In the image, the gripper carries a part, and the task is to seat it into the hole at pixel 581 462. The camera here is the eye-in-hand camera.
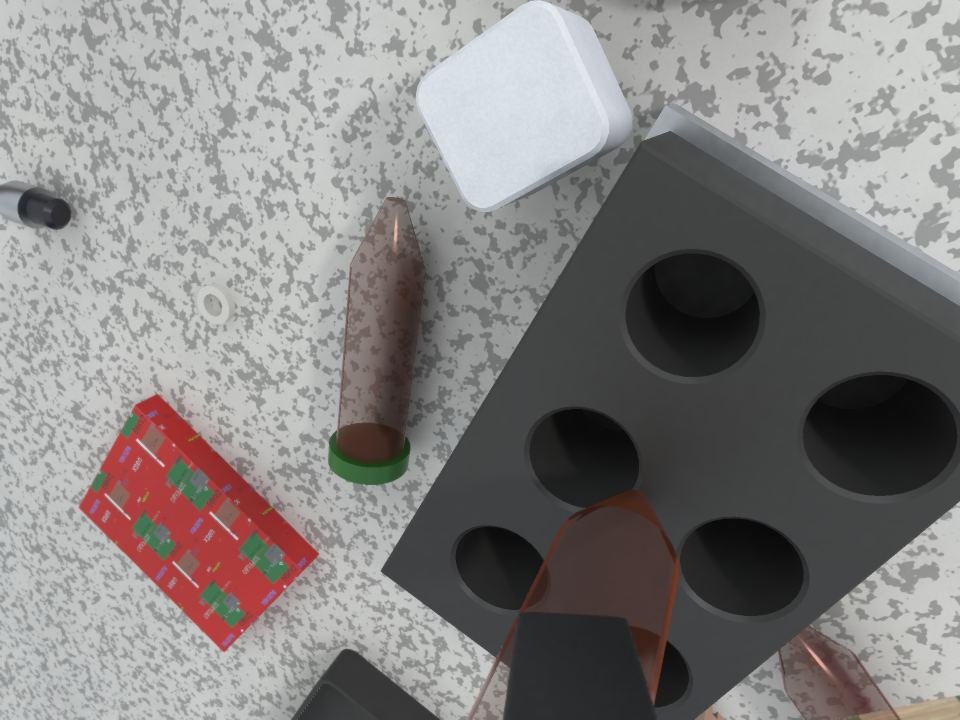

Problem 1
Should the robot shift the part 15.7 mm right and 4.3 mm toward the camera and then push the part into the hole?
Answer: Not yet. That move goes the wrong way. Shift the part 15.7 mm left and 4.3 mm toward the camera. Then guide it straight in.
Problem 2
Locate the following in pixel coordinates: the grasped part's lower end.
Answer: (634, 501)
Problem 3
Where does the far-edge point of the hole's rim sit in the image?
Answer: (565, 505)
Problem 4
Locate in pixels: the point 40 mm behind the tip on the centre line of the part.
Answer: (599, 607)
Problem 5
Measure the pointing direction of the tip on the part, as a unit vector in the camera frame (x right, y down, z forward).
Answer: [0.37, -0.35, 0.86]
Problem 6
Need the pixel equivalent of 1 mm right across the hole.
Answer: 4.0
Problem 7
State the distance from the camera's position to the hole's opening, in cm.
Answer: 17.2 cm
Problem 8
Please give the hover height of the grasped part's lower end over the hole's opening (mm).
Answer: 0.2 mm
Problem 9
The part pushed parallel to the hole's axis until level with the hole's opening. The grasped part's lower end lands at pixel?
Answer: (634, 501)
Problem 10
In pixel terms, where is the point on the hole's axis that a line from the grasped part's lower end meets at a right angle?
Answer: (581, 462)
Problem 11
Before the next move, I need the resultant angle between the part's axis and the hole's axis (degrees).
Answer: 0 degrees
